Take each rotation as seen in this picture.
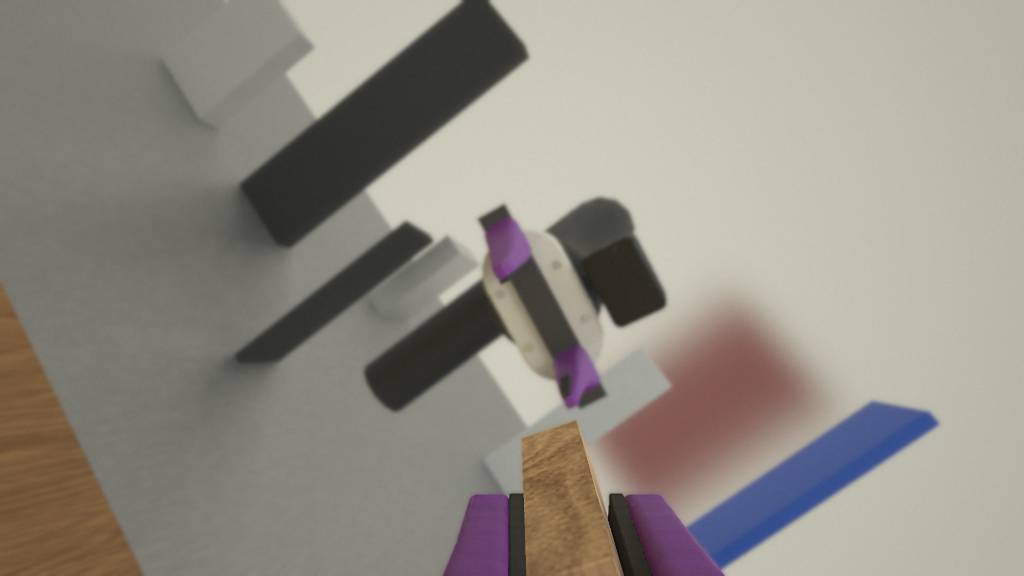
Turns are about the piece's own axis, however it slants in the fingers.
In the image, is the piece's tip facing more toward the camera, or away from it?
Away
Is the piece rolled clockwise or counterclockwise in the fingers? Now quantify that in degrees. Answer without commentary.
Counterclockwise, 20°
